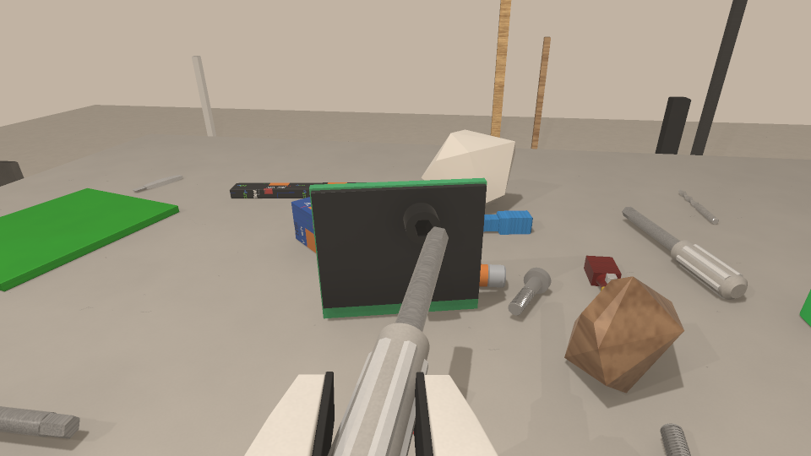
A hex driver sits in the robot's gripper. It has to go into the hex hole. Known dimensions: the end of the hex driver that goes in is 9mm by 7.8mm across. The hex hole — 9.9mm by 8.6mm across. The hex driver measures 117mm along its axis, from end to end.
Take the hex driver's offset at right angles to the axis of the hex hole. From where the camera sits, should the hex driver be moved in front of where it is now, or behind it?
behind
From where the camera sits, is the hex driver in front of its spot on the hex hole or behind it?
in front
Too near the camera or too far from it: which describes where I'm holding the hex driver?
Too near the camera.
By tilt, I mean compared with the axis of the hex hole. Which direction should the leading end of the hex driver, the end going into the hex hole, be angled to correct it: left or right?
left
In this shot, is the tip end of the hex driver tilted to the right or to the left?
It's tilted to the right.
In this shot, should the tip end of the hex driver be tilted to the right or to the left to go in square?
It should be tilted to the left.
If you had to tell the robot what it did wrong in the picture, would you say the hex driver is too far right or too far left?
I'd say it's too far right.
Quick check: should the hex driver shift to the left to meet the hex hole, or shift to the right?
It should shift to the left.
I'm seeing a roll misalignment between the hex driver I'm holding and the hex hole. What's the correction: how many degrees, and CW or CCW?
7° CCW
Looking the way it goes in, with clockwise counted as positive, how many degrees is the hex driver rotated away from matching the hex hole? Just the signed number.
+7
